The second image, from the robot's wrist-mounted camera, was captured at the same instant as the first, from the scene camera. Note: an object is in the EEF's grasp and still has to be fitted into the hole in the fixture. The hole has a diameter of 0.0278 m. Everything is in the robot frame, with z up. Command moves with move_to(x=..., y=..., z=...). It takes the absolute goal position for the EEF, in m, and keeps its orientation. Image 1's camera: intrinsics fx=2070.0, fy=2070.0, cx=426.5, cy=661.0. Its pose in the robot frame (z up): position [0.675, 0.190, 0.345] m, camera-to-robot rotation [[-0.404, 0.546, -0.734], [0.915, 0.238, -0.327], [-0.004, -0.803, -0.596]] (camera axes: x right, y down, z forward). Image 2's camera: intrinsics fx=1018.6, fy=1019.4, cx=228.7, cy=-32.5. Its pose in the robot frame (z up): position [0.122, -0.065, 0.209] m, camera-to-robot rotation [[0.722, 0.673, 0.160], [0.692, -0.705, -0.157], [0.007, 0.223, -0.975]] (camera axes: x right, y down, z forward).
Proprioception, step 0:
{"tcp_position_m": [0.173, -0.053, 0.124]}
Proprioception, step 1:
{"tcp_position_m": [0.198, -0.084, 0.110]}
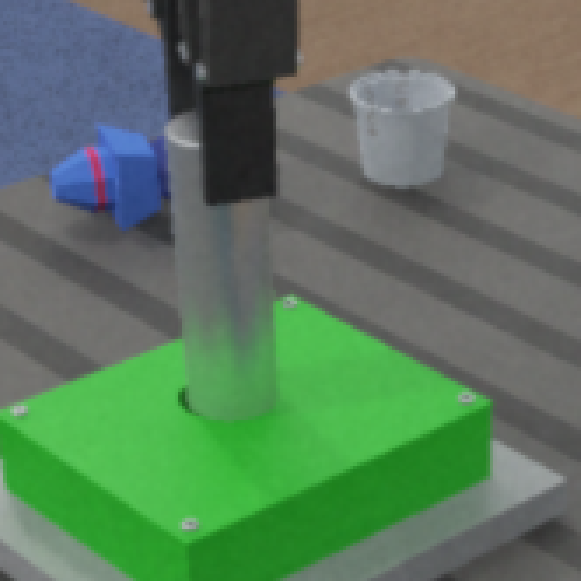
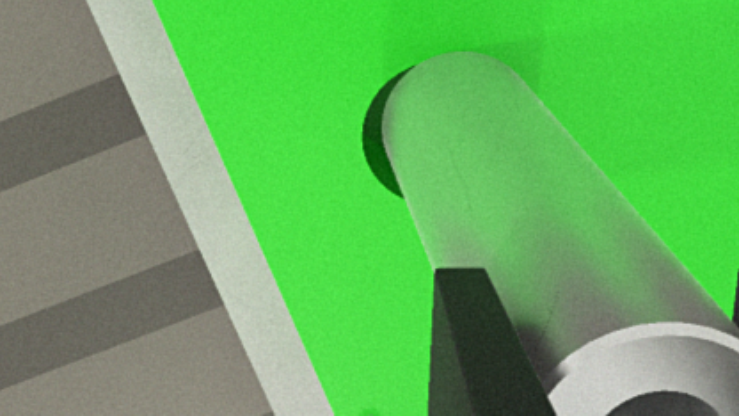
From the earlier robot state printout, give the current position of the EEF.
[0.198, -0.084, 0.110]
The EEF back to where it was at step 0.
move_to(x=0.173, y=-0.053, z=0.124)
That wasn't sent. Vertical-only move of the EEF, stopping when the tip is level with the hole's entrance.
move_to(x=0.198, y=-0.084, z=0.109)
